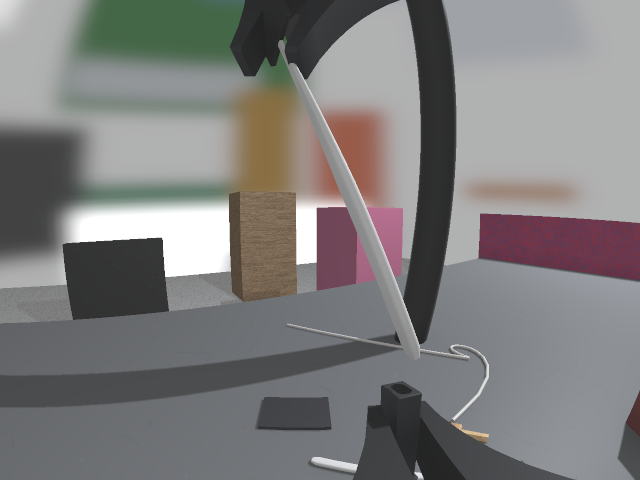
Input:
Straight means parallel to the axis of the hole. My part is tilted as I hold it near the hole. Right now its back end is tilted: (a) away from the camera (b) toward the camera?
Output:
b

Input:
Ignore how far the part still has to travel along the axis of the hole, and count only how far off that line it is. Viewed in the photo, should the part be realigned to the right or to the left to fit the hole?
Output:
Left

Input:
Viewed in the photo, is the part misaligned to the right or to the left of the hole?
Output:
Right

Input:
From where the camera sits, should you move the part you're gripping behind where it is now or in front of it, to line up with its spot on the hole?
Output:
In front

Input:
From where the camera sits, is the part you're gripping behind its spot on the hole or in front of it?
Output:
Behind

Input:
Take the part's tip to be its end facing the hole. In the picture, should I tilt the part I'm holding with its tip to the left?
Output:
Yes

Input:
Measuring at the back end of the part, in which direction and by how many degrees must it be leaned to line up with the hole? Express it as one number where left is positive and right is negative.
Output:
-18°

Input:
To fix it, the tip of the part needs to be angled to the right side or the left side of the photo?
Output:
It needs to be angled to the left side.

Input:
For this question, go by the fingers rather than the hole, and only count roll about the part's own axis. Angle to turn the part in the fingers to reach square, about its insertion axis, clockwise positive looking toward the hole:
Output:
+30°

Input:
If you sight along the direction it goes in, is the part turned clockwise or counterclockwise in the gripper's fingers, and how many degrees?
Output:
Counterclockwise, 30 degrees
